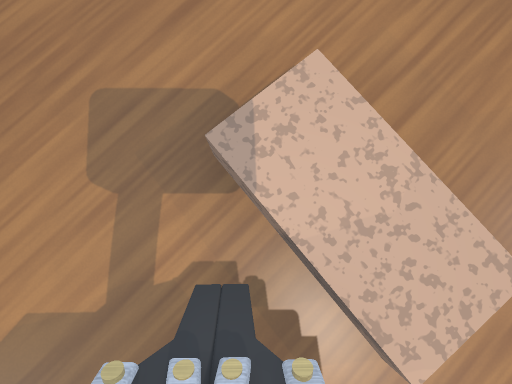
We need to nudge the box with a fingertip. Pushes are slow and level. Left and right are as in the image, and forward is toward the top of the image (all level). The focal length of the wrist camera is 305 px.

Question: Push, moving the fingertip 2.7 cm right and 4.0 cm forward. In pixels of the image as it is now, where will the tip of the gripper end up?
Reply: [304, 190]

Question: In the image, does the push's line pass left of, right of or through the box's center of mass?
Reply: Left of it

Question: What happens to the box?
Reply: It slides, and turns clockwise by about 25° (seen from above).

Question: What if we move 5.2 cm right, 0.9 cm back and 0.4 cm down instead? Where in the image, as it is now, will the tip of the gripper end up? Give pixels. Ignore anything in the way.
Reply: [380, 339]
